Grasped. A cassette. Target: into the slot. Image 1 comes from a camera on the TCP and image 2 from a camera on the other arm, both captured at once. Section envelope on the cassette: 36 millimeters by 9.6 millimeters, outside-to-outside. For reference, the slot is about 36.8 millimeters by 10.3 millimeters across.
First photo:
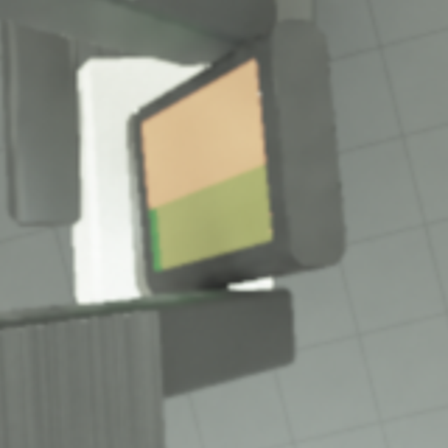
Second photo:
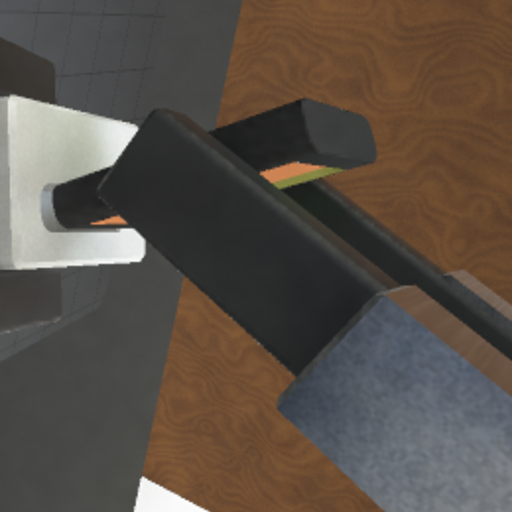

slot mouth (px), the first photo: (157, 204)
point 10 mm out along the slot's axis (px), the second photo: (126, 206)
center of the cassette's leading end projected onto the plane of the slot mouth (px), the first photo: (157, 202)
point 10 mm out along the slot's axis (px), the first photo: (169, 200)

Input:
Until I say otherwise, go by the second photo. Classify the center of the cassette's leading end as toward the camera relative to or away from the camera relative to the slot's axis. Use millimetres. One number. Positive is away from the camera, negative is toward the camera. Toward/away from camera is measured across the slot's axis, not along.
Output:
0
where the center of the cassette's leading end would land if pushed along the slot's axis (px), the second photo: (85, 209)
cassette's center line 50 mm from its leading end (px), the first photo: (301, 145)

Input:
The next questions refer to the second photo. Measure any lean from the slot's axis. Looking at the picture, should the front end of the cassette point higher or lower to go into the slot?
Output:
higher
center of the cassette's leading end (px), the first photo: (162, 201)

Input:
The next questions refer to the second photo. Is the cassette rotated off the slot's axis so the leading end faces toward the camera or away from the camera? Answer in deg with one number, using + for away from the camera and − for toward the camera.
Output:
5

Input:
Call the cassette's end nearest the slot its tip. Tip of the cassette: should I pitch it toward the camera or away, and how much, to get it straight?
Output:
Toward, 5°
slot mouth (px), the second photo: (85, 209)
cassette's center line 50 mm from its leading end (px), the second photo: (330, 136)
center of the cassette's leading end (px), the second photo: (102, 208)
